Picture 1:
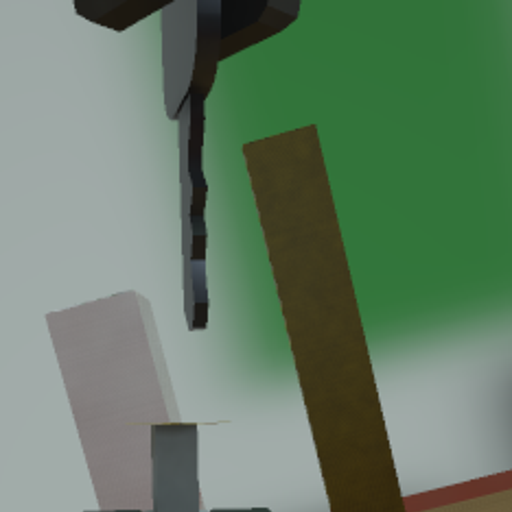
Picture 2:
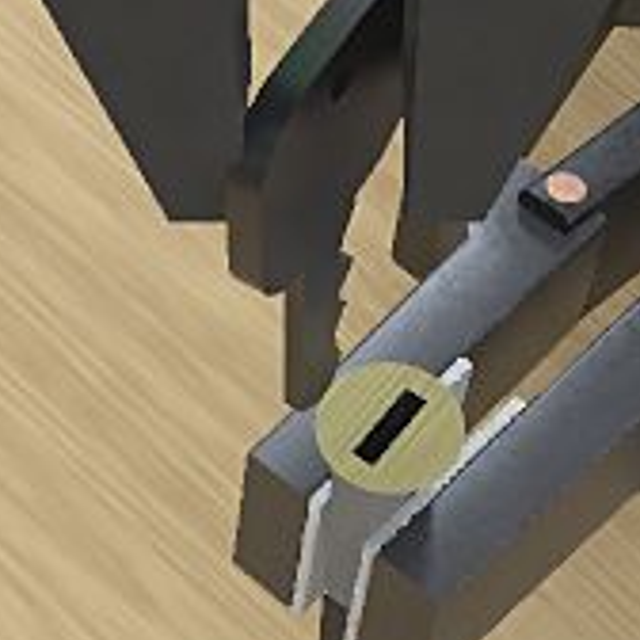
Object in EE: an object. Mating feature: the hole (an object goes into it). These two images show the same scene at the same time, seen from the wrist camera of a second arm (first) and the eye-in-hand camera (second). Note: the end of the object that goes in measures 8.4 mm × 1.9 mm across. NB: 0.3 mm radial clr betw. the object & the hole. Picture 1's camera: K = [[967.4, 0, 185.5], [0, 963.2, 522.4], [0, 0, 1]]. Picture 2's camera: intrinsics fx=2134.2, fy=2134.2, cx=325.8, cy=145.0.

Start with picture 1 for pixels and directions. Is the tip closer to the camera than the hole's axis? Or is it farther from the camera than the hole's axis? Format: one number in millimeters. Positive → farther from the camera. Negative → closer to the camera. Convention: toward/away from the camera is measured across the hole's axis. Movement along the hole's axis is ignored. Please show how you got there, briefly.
Picture 1: tip at (197, 329), hole at (172, 423)
Picture 2: tip at (316, 388), hole at (389, 427)
Let g be the gap along the axis, d the offset away from picture 1's camera, and s the offset to the right in picture 1
s ≈ 3.4 mm
In picture 1 it looks 12.2 mm out along the axis: 1.0 g + 0.01 d = 12.2
In picture 2 it looks 2.6 mm out along the axis: 0.5 g - 0.71 d + 0.49 s = 2.6
Solving: g = 12.1 mm, d = 7.2 mm
Answer: 7.2
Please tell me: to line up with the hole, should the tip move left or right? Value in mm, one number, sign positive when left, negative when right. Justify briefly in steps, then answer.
Tip at (197, 329), hole at (172, 423)
Gap along the axis ≈ 12.1 mm
Pushed straight in, it lands at (199, 422)
Its miss has a component of 26.9 px right
Scale that way ≈ 7.83 px/mm
Offset = 26.9 / 7.83 = 3.4 mm
Answer: 3.4
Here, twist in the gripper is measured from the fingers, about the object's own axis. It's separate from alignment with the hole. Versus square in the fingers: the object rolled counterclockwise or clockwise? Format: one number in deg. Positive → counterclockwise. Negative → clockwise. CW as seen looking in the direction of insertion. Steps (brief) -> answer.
Across its tip, its midline runs from (190, 329) to (204, 329)
Square in the fingers, that would run from (192, 329) to (203, 329)
So it's rolled about 31° clockwise
Answer: -31
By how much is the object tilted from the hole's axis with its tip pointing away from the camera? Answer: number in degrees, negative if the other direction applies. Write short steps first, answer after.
If it were straight, the object would be seen about 95° from end-on
It's seen about 96° from end-on
Its tail end leans 96 - 95 = 1° farther from the camera, so its tip points closer to the camera
Answer: -1
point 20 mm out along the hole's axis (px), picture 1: (168, 259)
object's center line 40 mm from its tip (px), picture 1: (188, 10)
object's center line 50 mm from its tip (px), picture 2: (328, 41)
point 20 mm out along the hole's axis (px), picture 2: (403, 313)
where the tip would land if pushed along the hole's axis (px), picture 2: (312, 455)
